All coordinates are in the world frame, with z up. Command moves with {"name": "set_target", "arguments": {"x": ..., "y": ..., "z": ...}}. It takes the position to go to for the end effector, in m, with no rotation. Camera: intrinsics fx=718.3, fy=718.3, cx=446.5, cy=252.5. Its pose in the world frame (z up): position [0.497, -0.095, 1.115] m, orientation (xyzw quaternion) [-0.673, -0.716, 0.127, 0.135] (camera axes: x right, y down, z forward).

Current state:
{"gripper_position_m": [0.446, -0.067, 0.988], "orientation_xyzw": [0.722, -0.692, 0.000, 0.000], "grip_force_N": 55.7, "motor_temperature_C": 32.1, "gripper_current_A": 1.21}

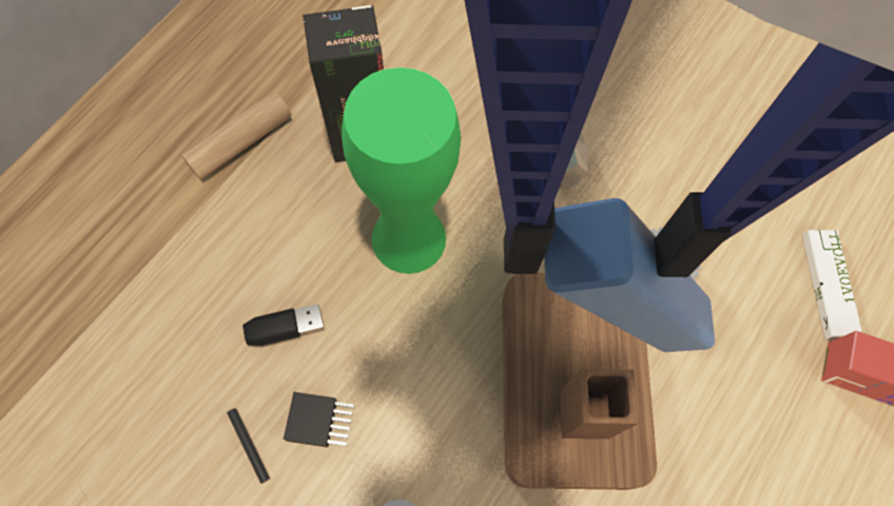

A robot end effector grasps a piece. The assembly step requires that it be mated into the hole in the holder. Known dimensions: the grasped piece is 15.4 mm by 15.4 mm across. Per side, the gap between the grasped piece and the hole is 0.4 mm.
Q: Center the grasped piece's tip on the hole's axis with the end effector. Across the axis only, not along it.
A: {"name": "set_target", "arguments": {"x": 0.450, "y": -0.067, "z": 0.988}}
